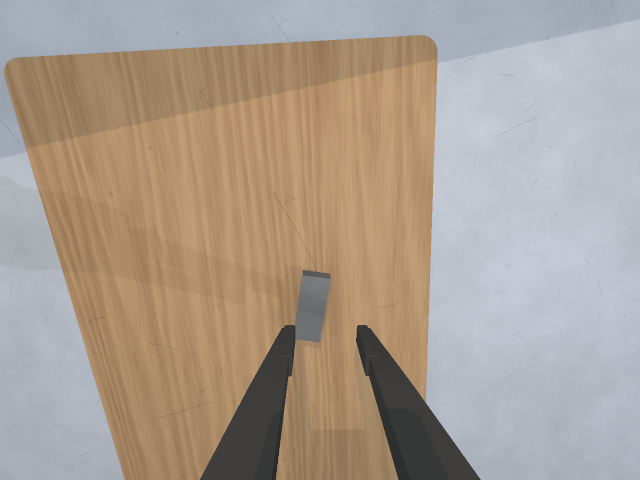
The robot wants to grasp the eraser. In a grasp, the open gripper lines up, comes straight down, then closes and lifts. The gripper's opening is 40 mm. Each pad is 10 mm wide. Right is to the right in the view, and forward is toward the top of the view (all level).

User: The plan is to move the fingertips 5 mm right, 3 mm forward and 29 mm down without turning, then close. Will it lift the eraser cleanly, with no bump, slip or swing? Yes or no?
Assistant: No

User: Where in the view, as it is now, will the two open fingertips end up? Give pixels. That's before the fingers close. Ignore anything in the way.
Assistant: [304, 308] and [356, 308]

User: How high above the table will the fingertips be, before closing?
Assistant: 4 mm

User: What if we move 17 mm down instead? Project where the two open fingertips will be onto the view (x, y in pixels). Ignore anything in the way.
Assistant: [296, 320] and [352, 320]
